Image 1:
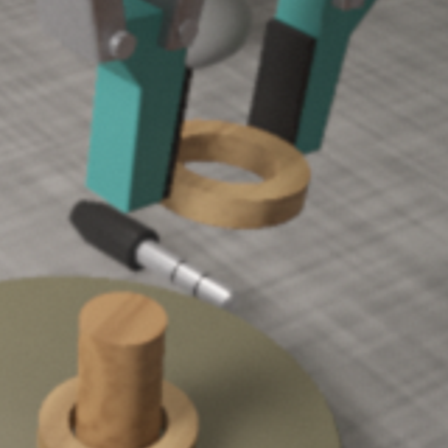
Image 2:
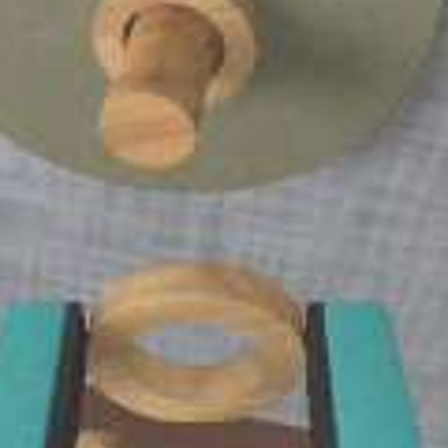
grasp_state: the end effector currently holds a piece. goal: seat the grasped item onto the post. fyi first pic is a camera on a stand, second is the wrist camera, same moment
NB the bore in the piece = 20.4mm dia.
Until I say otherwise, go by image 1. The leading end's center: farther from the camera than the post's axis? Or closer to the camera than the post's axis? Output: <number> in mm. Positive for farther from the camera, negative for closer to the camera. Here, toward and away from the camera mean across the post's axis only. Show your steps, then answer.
Image 1: leading end at [221, 187], post at [123, 318]
Image 2: leading end at [196, 326], post at [146, 131]
Let g be the gap along the axis, d the offset away from image 1's camera, and s the offset to the right in image 1
s ≈ 17.3 mm
In image 1 it looks 24.6 mm out along the axis: 0.81 g + 0.59 d - 0.02 s = 24.6
In image 2 it looks 25.8 mm out along the axis: 0.69 g - 0.62 d + 0.37 s = 25.8
Solving: g = 29.6 mm, d = 1.6 mm
=> +1.6
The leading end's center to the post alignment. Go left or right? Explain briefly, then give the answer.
Leading end at [221, 187], post at [123, 318]
Gap along the axis ≈ 29.7 mm
Pushed straight on, it lands at [212, 317]
Its miss has a component of 88.8 px right
Scale that way ≈ 5.12 px/mm
Offset = 88.8 / 5.12 = 17.3 mm
=> Left
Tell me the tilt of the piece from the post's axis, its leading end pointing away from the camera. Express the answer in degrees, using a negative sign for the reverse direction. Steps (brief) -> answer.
Leading end at [221, 187]
10 mm back along its center line: [230, 140]
If it were straight, that would be at [224, 141]
The difference has a component of 2.2 px farther from the camera
At about 2.71 px/mm, that's 2.2 / 2.71 = 0.8 mm
Its back end leans asin(0.8 / 10) = 5° that way, so its leading end points closer to the camera
=> -5
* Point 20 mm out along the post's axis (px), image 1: [127, 231]
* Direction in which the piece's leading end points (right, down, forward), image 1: [-0.17, 0.93, 0.31]
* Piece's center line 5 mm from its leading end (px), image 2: [196, 355]
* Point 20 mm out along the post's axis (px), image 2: [120, 217]
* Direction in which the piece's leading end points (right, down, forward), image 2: [0.00, -0.61, 0.80]
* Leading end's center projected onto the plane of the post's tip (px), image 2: [223, 185]
